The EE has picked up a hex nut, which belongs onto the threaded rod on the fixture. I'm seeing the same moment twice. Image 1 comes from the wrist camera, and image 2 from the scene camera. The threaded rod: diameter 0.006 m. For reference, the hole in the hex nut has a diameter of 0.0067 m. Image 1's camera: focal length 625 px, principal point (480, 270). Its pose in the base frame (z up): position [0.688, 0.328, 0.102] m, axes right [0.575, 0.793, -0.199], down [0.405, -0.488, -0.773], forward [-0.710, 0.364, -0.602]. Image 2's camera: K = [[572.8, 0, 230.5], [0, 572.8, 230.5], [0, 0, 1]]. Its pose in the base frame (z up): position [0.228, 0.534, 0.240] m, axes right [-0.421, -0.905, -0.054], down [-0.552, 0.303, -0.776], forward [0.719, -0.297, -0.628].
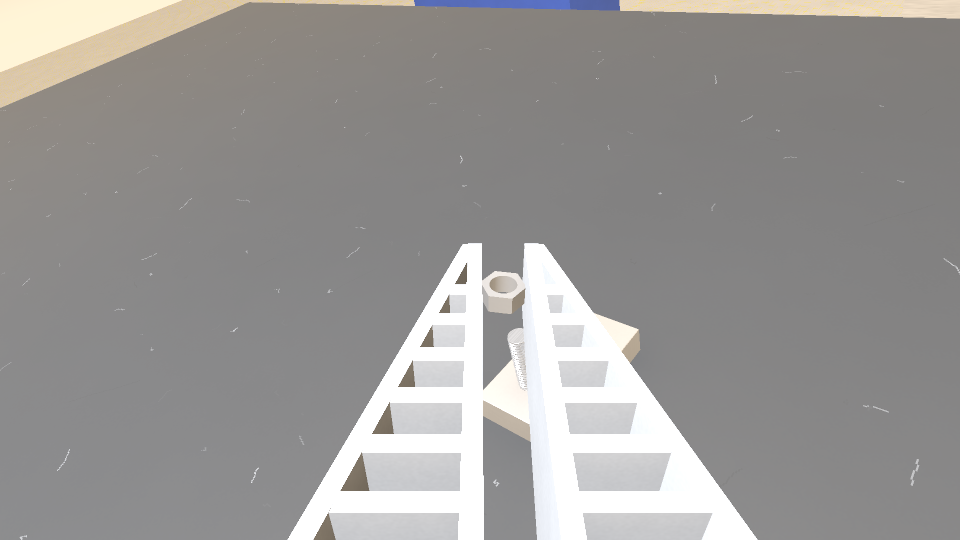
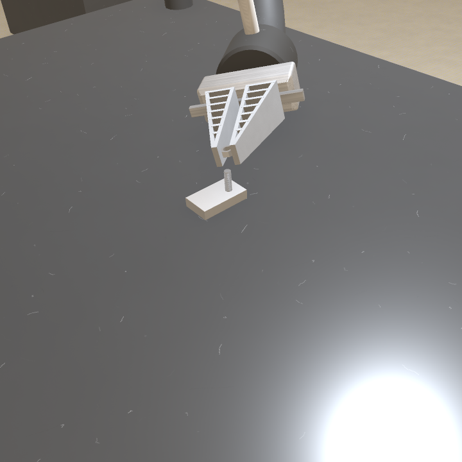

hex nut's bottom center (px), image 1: (502, 300)
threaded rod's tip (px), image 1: (518, 335)
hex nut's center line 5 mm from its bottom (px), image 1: (503, 284)
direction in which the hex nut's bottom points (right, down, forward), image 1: [0.00, 0.79, 0.61]
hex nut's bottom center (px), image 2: (228, 154)
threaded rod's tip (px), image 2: (227, 170)
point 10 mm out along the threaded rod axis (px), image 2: (226, 160)
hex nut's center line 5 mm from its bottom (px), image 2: (227, 148)
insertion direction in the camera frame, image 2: [0.05, 0.78, 0.63]
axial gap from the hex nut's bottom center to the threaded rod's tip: 14.3 mm
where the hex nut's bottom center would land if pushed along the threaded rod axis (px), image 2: (229, 169)
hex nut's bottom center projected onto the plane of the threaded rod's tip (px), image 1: (512, 342)
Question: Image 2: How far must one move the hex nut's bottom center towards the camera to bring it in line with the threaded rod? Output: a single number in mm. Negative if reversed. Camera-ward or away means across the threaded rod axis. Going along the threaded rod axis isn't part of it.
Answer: +1.7
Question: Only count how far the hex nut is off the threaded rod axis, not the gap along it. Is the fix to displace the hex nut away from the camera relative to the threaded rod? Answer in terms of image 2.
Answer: No
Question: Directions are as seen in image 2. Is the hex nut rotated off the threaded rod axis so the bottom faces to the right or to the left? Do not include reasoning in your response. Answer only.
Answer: right
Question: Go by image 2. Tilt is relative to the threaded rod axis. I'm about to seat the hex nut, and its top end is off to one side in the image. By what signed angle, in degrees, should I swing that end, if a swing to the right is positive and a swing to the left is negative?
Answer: 11°
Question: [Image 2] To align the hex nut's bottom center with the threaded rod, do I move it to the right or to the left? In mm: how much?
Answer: left, 2.0 mm
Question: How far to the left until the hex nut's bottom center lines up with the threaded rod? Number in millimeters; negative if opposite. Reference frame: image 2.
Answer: +2.0
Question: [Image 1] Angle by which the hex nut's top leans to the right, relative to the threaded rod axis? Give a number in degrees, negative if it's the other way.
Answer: +11
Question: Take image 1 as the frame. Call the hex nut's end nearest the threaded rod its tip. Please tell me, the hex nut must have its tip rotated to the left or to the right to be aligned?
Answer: To the right.
